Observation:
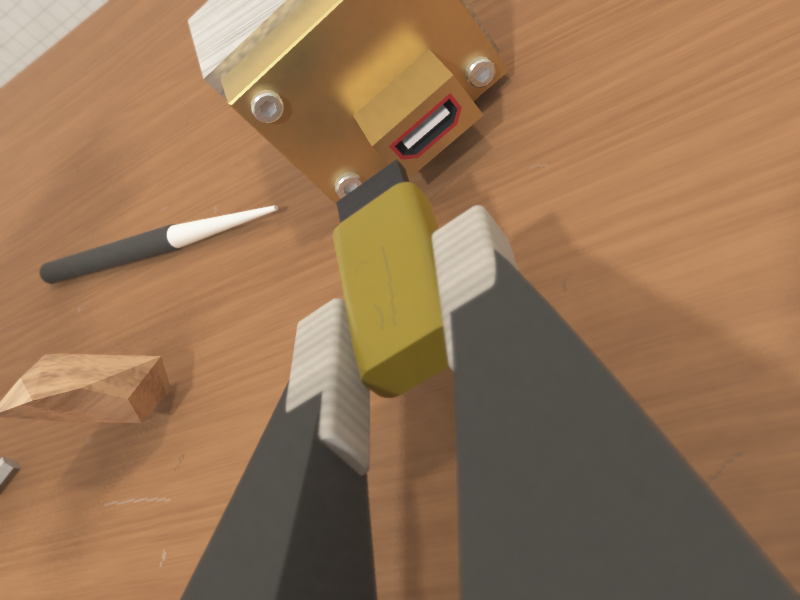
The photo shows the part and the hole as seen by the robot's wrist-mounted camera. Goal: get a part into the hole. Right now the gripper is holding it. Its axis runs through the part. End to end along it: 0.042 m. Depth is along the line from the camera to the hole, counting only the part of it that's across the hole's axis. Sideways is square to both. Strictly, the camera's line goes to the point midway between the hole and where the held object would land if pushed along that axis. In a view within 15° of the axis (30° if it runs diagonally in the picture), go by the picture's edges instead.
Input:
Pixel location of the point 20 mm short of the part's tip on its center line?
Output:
[391, 259]

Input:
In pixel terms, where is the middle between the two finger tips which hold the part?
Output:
[399, 284]

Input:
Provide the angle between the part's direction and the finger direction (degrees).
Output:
15

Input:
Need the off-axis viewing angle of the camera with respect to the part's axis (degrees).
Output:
38

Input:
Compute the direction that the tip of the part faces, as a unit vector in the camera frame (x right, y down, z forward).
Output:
[-0.18, -0.70, 0.69]

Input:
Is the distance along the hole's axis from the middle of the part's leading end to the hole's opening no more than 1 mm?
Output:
no

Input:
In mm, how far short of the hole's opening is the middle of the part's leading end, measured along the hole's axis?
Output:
16.7 mm

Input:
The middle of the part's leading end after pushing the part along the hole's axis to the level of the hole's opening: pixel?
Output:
[350, 147]

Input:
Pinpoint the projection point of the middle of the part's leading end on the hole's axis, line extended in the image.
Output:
[457, 168]

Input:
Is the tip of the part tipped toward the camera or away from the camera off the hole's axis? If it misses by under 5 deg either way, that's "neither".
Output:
neither

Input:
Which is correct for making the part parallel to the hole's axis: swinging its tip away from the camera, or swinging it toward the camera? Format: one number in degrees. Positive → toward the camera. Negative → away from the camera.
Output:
-2

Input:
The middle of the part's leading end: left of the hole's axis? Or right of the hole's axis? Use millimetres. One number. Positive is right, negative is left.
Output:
-15.0
